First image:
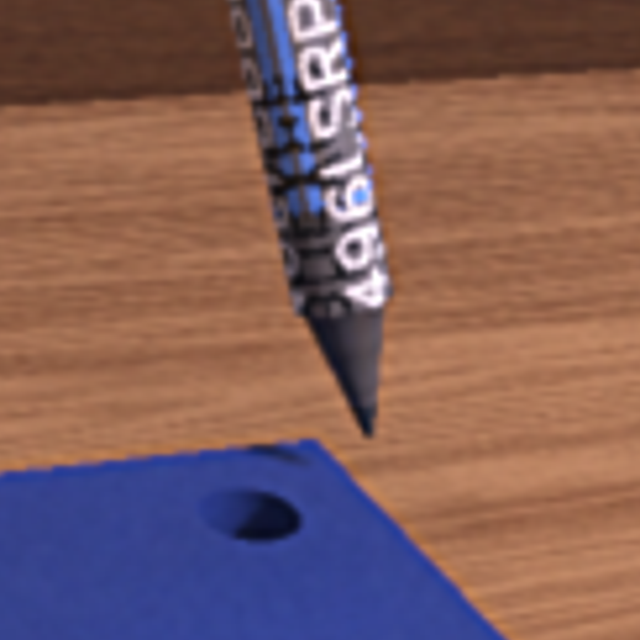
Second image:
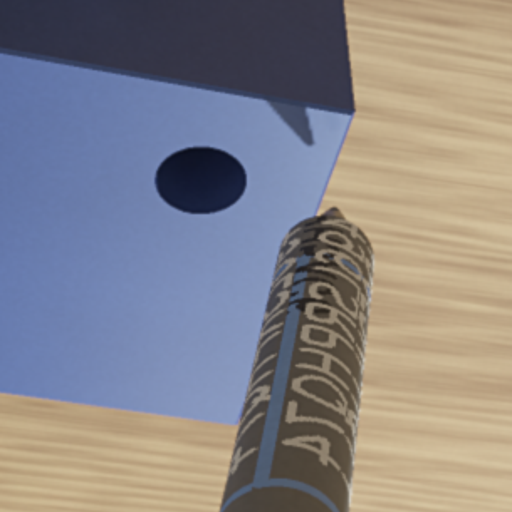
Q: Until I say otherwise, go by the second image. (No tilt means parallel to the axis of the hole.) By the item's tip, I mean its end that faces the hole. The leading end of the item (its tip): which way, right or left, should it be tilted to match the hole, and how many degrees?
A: Left, 6°
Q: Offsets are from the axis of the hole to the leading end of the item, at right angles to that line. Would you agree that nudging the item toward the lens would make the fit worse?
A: No
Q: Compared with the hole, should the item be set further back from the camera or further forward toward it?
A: Further forward
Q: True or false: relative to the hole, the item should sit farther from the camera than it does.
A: False
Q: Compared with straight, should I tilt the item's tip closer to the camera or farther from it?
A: Closer to the camera.
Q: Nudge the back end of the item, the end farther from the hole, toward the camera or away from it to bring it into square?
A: Away from it
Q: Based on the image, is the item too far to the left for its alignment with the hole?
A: No
